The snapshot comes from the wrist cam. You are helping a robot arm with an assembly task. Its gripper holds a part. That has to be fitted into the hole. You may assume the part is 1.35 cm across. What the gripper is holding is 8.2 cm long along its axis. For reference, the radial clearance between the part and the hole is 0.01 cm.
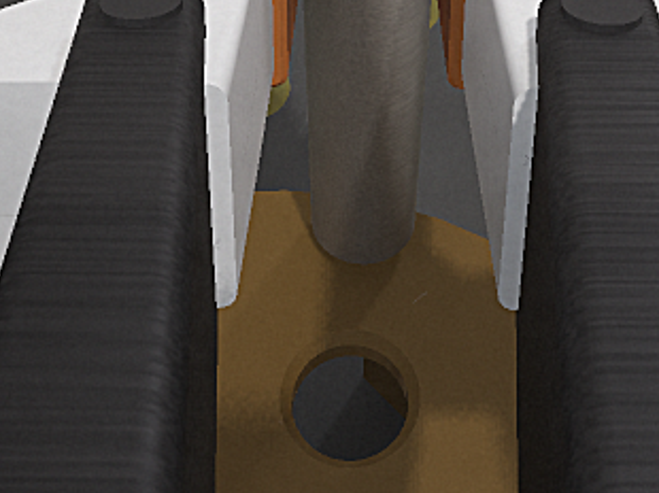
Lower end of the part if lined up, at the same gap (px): (350, 390)
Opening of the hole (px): (350, 395)

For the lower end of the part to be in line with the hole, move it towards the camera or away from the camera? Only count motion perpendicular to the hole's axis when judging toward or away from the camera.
Towards
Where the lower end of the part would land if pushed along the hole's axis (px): (363, 231)
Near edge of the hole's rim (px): (349, 455)

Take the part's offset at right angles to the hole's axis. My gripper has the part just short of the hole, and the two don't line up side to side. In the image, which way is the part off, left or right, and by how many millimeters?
Right, 1.3 mm
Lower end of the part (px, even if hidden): (363, 226)
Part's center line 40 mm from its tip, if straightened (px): (366, 12)
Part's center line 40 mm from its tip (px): (366, 12)
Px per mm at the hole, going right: 8.6
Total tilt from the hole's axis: 0°
